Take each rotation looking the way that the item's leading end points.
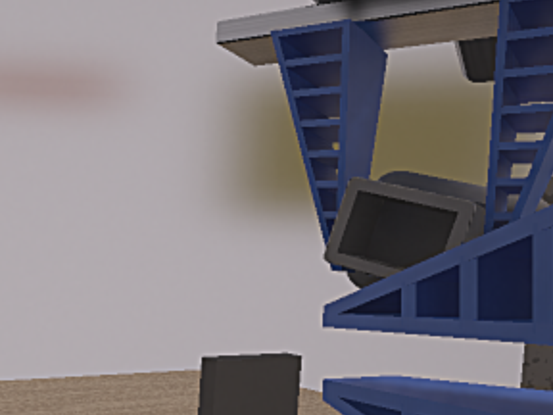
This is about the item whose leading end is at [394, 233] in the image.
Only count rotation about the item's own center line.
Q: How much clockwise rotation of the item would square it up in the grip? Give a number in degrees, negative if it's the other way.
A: 13

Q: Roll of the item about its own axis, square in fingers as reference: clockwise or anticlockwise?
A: anticlockwise
